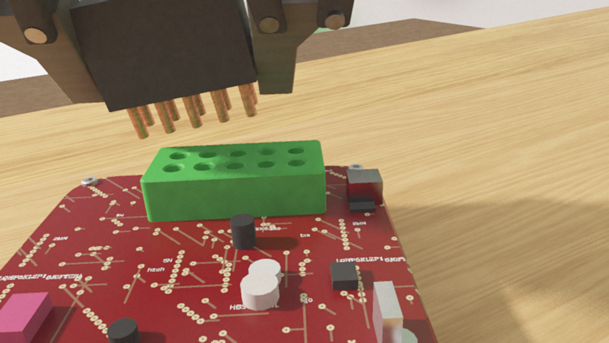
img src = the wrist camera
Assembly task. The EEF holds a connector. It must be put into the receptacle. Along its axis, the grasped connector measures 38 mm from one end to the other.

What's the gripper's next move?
Swing the connector's upper end 10° right and 5° to the far side, pivoting on its leading end. Shift the connector 9 mm right and 19 mm to the near side. Then push it straight in.
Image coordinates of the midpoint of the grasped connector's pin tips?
(199, 119)
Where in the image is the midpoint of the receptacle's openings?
(236, 158)
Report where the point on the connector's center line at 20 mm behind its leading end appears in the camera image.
(176, 54)
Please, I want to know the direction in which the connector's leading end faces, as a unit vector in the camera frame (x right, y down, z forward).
[0.20, 0.83, 0.53]
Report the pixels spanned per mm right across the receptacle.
3.8
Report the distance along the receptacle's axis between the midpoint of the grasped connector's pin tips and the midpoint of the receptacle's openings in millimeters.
6 mm
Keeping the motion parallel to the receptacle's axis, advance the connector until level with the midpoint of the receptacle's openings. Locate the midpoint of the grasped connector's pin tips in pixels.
(202, 137)
